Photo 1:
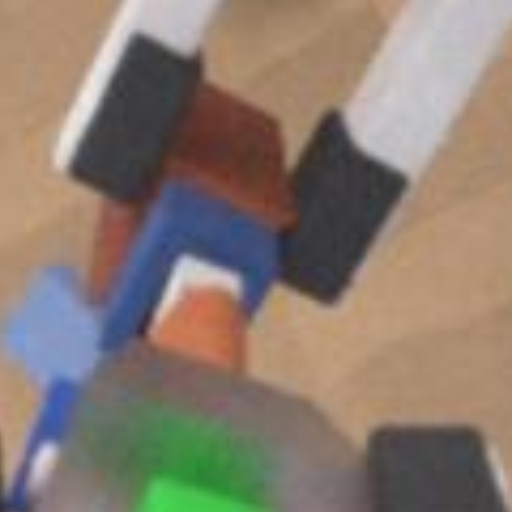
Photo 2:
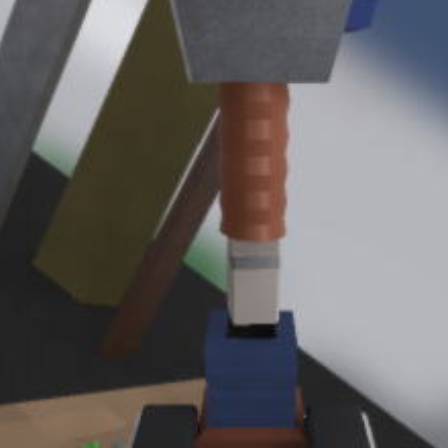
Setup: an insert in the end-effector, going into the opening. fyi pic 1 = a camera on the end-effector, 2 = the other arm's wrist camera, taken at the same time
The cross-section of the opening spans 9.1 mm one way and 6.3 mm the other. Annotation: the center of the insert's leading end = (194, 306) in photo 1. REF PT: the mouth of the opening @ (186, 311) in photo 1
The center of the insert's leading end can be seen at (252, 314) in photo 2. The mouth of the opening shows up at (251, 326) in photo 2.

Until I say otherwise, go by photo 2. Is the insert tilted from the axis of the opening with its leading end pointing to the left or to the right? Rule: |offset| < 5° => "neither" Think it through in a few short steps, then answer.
Leading end at (252, 314)
30 mm back along its center line: (253, 27)
If it were straight, that would be at (251, 27)
The difference has a component of 2.7 px to the right
At about 9.71 px/mm, that's 2.7 / 9.71 = 0.3 mm
Its rear end leans asin(0.3 / 30) = 1° that way, so its leading end points to the left
So: neither

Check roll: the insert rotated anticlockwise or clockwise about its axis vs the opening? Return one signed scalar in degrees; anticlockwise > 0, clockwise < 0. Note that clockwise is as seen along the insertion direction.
6

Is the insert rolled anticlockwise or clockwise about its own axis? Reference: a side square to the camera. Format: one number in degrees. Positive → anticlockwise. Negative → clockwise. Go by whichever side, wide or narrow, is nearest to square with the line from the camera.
6

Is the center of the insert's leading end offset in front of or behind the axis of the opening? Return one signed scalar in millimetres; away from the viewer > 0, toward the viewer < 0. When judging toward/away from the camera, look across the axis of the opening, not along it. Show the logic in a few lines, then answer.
Photo 2: leading end at (252, 314), opening at (251, 326)
Photo 1: leading end at (194, 306), opening at (186, 311)
Let g be the gap along the axis, d the offset away from photo 2's camera, and s the offset to the right in photo 2
s ≈ 0.1 mm
In photo 2 it looks 1.5 mm out along the axis: 0.95 g + 0.32 d = 1.5
In photo 1 it looks -0.5 mm out along the axis: 0.41 g + 0.82 d - 0.4 s = -0.5
Solving: g = 2.1 mm, d = -1.6 mm
So: -1.6
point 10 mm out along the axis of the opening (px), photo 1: (185, 360)
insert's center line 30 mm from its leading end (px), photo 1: (186, 483)
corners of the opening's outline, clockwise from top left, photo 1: (179, 254), (242, 285), (193, 366), (132, 337)
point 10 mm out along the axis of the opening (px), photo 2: (251, 246)
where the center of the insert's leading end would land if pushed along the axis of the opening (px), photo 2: (252, 330)
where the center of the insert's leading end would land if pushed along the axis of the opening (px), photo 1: (194, 296)
